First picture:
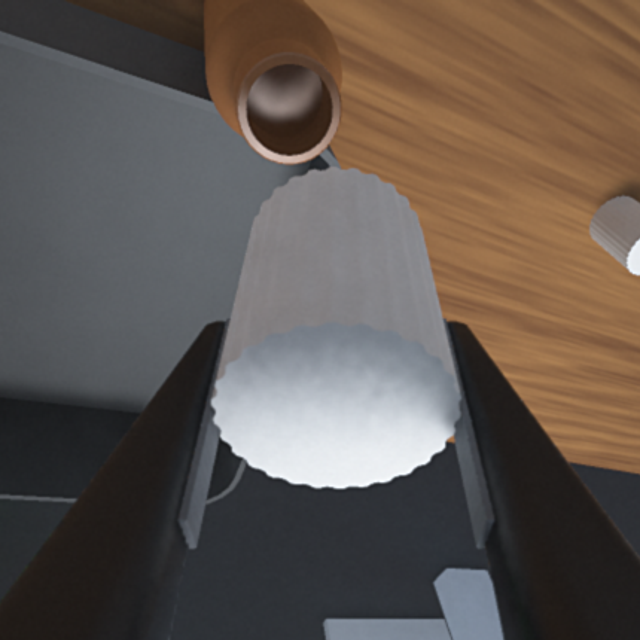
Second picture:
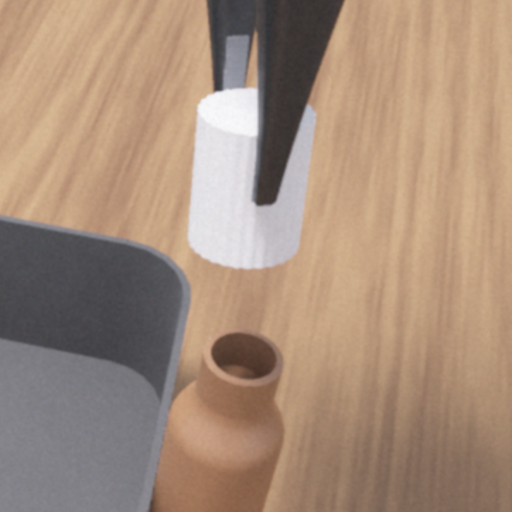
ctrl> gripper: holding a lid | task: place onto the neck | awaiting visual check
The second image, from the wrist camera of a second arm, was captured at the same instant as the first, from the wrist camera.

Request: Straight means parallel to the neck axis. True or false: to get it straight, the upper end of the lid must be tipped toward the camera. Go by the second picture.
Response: True
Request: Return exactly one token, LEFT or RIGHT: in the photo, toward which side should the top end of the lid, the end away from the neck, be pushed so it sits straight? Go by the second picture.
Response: RIGHT
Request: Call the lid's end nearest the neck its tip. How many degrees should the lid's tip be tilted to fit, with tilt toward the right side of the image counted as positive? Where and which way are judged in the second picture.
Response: -6°
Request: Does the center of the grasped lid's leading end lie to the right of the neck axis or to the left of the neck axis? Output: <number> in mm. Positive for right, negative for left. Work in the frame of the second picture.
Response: -6
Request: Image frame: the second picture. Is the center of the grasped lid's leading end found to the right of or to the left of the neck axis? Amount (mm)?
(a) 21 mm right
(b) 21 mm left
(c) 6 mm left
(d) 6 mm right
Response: c
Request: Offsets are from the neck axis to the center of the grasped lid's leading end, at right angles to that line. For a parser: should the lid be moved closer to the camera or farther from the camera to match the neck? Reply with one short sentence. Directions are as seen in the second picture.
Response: It should be moved farther from the camera.
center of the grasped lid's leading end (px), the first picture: [336, 250]
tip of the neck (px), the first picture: [290, 112]
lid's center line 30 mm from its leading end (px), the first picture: [336, 410]
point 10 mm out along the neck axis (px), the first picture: [297, 130]
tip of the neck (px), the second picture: [243, 355]
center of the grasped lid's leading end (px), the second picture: [242, 240]
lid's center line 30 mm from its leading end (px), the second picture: [256, 115]
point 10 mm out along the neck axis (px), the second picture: [251, 326]
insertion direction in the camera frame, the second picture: [-0.05, 0.72, 0.69]
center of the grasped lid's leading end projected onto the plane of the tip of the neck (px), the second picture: [215, 361]
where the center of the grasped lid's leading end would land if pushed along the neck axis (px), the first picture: [299, 152]
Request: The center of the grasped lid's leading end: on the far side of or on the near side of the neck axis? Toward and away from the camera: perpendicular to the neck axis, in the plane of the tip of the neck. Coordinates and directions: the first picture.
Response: far side
